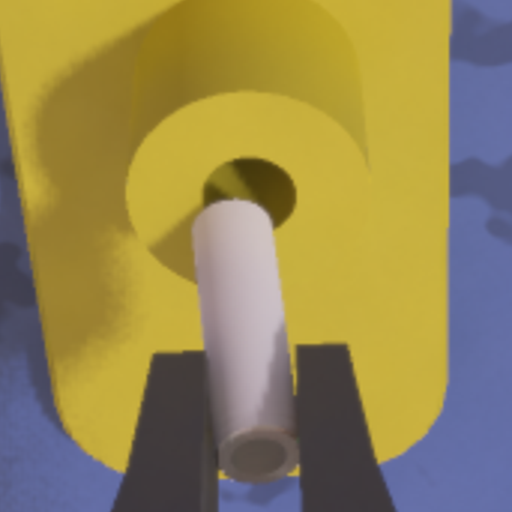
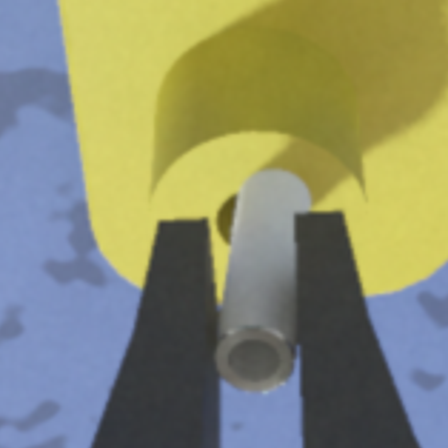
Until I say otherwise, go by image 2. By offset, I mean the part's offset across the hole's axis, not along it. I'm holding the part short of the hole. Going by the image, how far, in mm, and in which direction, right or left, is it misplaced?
1.4 mm, right

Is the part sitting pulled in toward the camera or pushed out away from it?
Pulled in toward the camera, 2.6 mm.

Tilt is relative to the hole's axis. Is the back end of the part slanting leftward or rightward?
It slants leftward.

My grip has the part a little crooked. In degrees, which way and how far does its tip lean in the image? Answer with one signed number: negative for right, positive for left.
-4.5°

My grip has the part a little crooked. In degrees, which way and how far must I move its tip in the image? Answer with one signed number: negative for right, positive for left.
4.5°

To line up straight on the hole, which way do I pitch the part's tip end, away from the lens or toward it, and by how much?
Toward the lens, 6.6°

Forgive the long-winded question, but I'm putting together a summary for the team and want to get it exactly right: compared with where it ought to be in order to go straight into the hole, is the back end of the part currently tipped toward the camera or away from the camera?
Toward
